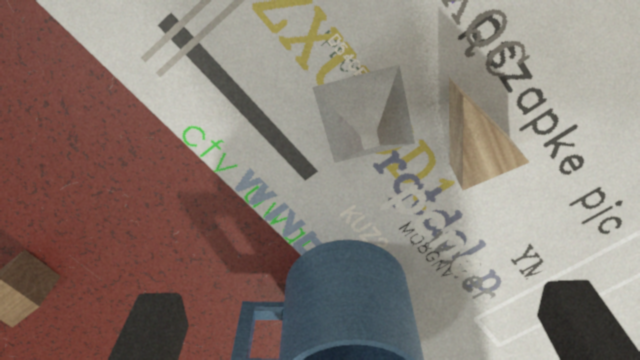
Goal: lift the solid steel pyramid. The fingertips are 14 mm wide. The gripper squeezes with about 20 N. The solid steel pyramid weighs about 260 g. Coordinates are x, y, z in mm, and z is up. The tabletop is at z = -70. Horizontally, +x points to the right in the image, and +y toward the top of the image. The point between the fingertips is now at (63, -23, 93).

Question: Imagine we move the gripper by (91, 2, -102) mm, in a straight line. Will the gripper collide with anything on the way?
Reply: No

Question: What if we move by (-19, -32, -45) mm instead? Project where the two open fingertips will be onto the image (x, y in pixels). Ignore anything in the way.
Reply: (177, 287) and (428, 279)

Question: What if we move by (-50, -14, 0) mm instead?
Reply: (23, 342) and (356, 333)
